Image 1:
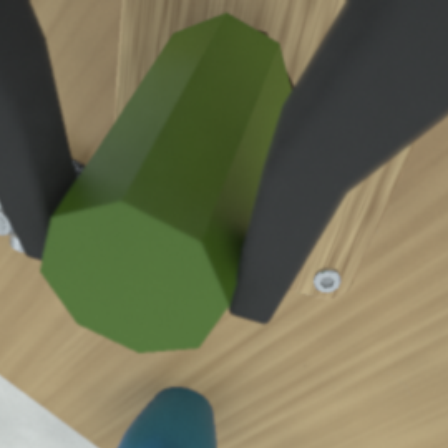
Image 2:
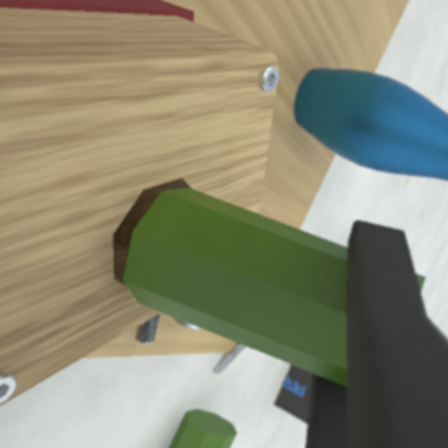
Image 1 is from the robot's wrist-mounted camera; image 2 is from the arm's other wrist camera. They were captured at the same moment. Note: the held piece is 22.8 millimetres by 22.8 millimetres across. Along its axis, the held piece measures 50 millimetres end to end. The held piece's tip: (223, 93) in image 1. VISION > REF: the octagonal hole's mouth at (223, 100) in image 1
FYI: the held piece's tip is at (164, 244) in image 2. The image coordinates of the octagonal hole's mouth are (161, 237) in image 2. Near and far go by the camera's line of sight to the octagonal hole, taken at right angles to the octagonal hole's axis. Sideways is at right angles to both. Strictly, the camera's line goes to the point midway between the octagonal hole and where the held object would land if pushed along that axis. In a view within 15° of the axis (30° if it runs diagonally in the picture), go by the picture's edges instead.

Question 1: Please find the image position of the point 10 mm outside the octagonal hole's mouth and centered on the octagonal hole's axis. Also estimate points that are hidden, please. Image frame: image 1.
(213, 118)

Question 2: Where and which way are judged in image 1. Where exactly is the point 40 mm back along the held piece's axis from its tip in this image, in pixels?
(154, 238)

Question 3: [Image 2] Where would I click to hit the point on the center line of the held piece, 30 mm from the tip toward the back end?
(305, 299)

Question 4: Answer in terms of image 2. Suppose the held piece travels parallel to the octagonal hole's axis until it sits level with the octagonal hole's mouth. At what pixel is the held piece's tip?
(154, 240)

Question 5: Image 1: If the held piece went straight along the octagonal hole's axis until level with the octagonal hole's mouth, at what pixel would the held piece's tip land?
(225, 89)

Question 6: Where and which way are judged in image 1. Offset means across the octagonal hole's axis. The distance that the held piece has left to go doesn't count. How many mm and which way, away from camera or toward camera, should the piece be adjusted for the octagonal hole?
1.7 mm away from the camera.

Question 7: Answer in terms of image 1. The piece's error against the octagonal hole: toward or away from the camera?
Toward

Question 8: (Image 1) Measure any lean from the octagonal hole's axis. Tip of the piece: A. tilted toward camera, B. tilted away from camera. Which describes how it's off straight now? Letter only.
A

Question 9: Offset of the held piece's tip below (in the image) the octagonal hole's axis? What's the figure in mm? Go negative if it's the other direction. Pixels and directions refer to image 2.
+1.2

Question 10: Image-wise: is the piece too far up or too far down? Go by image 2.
Too far down

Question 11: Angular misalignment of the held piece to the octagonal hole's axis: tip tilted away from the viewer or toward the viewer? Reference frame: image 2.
toward
